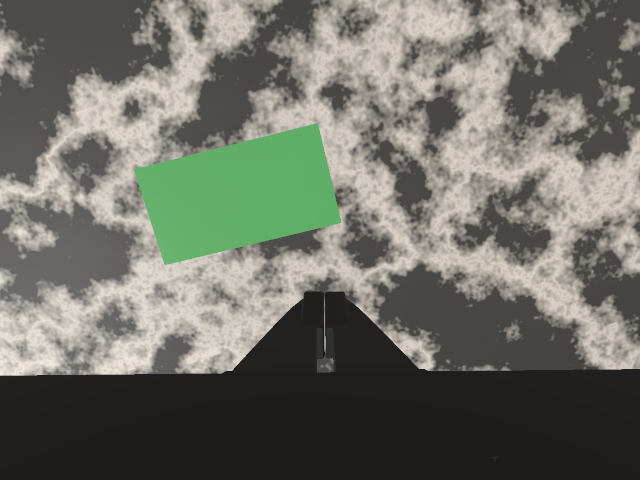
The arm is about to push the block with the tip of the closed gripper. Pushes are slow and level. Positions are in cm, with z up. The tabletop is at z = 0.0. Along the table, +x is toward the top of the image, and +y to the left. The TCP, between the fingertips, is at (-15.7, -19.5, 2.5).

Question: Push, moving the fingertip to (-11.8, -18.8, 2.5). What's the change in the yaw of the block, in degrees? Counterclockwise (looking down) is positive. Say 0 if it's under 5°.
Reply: 28

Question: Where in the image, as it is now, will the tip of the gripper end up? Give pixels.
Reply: (302, 189)

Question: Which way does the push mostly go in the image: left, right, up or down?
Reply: up

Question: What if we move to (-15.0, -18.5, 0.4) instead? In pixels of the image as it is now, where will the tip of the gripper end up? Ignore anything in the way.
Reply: (298, 268)

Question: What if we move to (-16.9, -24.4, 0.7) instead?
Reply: (454, 319)

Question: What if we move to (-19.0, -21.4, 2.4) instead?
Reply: (378, 394)

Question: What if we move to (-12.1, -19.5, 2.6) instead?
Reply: (324, 200)

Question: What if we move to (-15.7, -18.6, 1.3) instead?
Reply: (299, 293)

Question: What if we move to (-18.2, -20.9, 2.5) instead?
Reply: (364, 373)

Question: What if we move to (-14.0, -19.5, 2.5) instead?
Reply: (324, 258)
